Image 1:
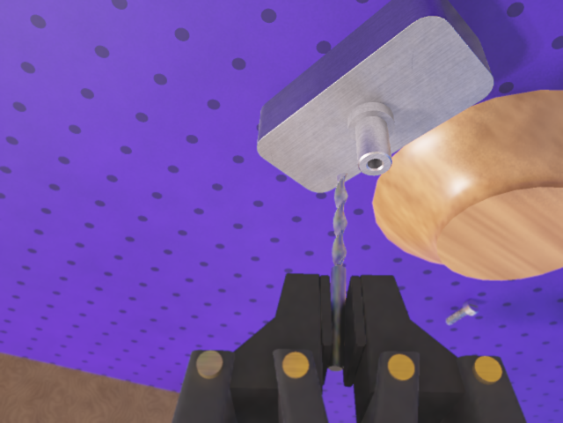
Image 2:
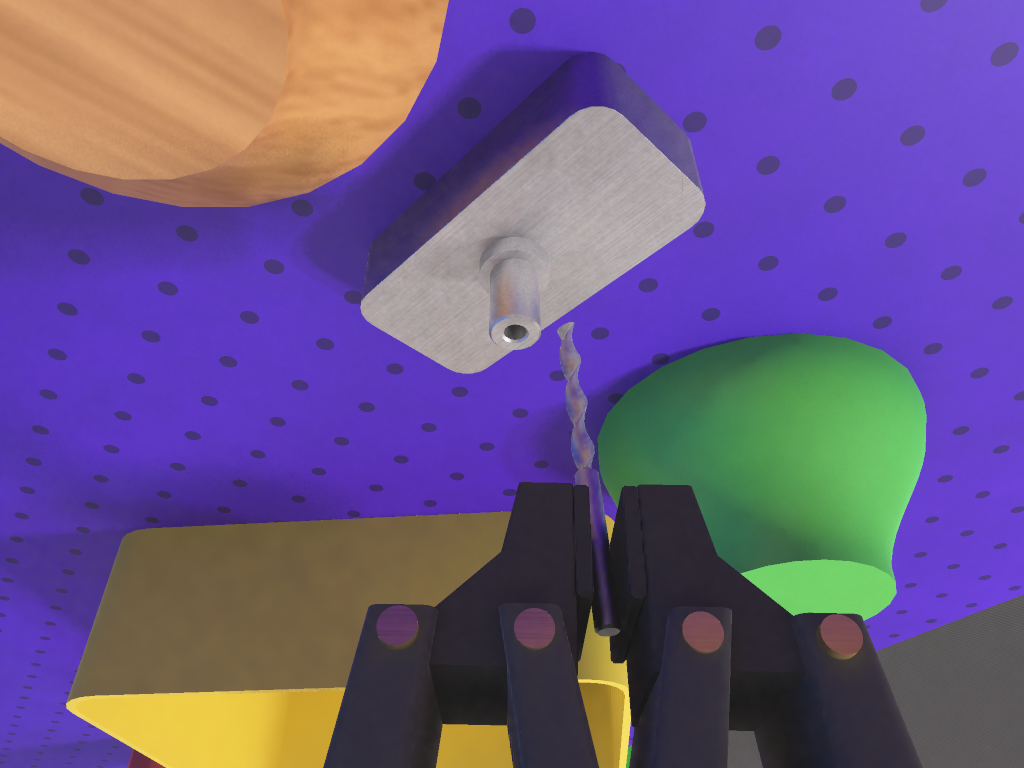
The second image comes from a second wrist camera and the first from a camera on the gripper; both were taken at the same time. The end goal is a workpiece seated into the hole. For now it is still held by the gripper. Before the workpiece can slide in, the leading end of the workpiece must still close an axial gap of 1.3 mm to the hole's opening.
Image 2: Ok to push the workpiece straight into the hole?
No. Tilt the workpiece's back end 3° left, pivoting on its leading end. Move the workpiece 8.8 mm left and 2.7 mm to the far side. Then slide it straight in.
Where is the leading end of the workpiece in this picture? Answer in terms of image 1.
(341, 175)
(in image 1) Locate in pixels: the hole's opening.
(375, 165)
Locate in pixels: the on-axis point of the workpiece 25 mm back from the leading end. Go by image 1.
(339, 252)
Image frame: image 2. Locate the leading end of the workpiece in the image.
(565, 327)
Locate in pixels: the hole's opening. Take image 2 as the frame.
(515, 334)
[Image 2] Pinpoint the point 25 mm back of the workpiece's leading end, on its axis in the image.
(582, 448)
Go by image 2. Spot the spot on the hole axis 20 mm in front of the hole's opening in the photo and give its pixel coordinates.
(516, 427)
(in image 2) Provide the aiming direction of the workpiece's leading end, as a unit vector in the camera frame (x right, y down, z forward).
[-0.06, -0.77, 0.63]
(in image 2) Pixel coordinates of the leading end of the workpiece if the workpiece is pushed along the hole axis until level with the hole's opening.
(565, 321)
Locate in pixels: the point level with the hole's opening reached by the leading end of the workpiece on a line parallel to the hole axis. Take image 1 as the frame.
(341, 171)
